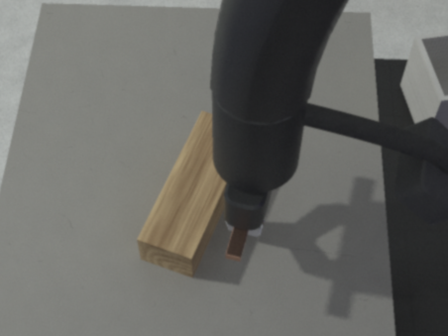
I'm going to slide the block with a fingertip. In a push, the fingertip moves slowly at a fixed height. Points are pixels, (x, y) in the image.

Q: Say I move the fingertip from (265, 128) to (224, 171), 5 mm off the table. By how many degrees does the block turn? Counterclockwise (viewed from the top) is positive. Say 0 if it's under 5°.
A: 0
